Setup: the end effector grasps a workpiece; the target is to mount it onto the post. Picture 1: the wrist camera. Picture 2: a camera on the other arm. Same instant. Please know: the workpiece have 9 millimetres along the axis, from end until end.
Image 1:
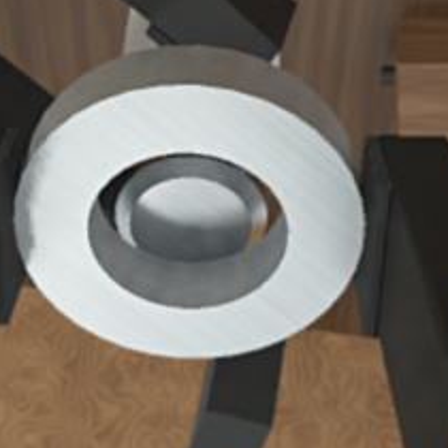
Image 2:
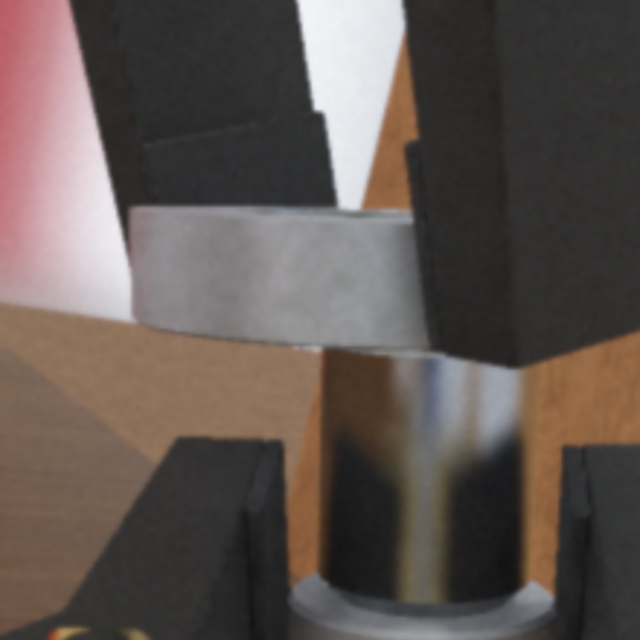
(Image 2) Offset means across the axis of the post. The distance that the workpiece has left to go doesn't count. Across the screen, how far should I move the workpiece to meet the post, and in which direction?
5 mm to the right
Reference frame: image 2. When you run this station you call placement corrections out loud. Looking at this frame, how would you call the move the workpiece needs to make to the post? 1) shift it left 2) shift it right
2
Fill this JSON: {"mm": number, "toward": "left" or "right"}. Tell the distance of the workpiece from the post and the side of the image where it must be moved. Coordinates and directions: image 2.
{"mm": 5, "toward": "right"}
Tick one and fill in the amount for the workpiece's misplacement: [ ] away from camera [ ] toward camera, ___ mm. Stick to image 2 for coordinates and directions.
Toward camera, 4 mm
